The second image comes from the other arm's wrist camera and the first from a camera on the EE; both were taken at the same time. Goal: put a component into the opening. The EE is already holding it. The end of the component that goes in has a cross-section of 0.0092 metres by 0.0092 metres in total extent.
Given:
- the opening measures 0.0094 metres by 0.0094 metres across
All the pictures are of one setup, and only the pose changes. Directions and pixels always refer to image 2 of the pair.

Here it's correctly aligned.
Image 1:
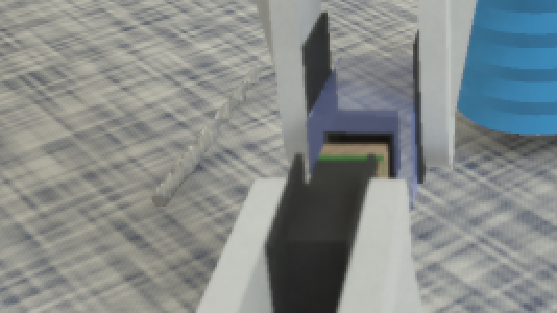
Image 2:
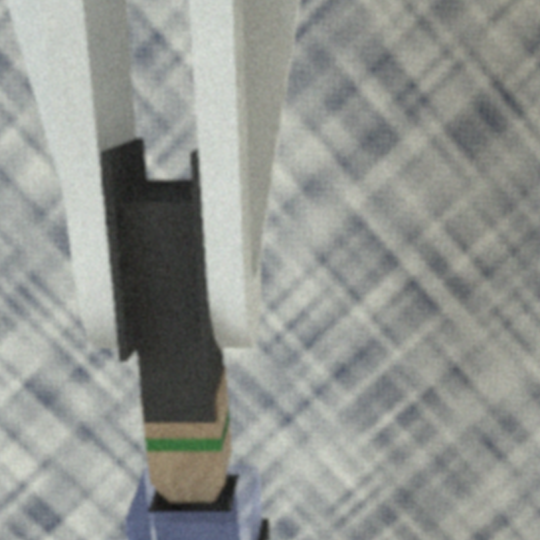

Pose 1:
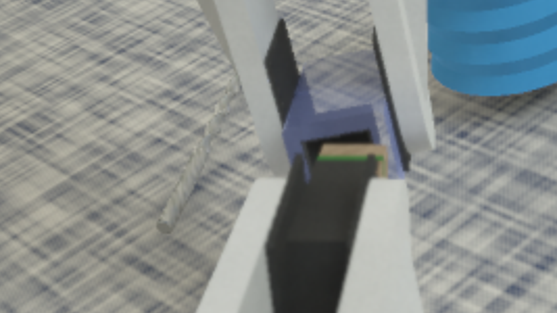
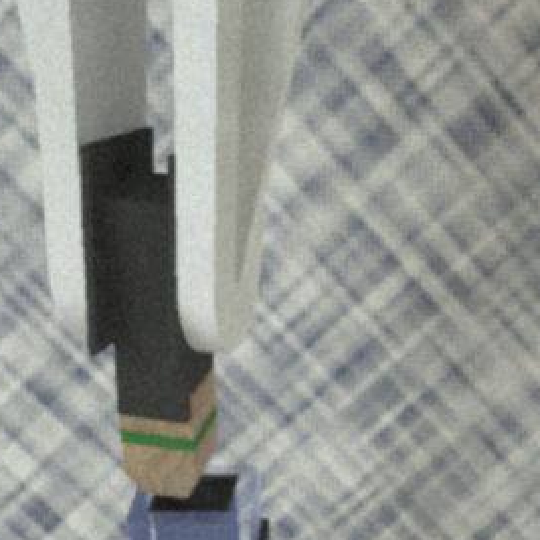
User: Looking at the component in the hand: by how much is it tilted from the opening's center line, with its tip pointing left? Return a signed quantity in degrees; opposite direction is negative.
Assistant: 2
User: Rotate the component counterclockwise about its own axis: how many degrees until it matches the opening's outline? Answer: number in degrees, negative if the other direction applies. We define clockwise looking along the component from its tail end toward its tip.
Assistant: 10
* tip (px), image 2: x=173, y=484
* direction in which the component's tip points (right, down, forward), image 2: [-0.05, 0.82, 0.58]
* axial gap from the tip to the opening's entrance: 1 mm

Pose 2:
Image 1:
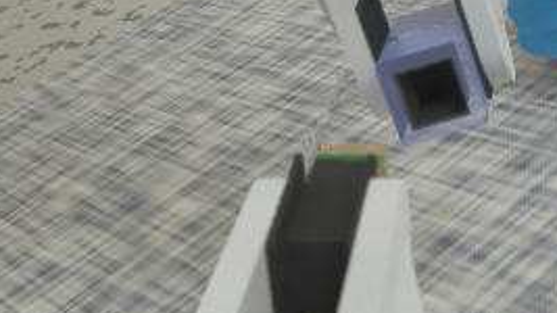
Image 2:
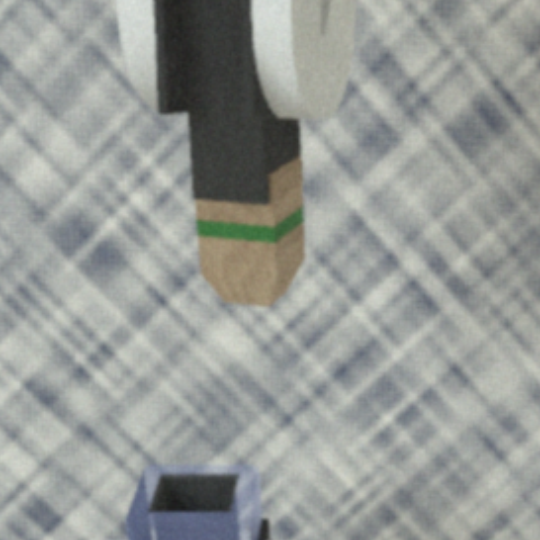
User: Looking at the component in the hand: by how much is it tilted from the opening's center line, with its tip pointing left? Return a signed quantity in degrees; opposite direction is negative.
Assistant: 0
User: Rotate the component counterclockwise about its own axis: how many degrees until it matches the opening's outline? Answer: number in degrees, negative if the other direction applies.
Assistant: 17
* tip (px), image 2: x=255, y=297
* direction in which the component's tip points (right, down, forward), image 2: [0.00, 0.85, 0.52]
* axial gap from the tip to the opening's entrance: 26 mm

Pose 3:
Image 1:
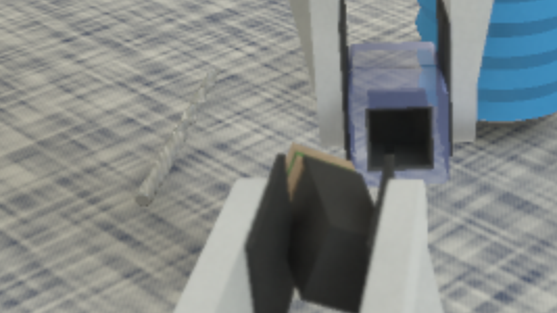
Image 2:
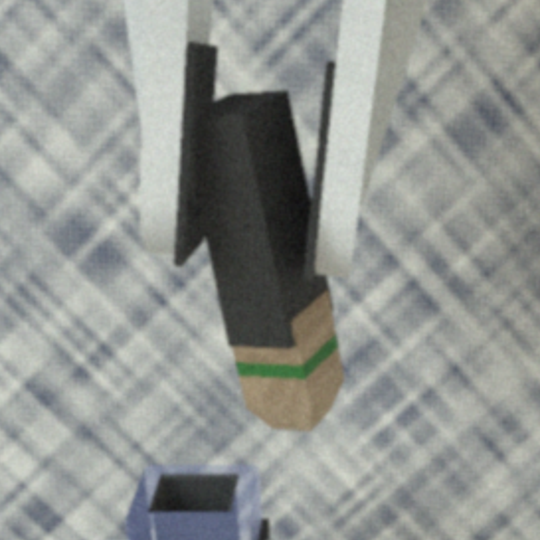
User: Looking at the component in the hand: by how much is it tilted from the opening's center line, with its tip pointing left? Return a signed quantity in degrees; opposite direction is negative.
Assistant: -9
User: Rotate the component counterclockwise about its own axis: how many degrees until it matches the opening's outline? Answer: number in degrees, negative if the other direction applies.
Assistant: 24
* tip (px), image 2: x=301, y=419
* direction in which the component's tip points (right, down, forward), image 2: [0.15, 0.83, 0.54]
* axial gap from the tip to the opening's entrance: 10 mm
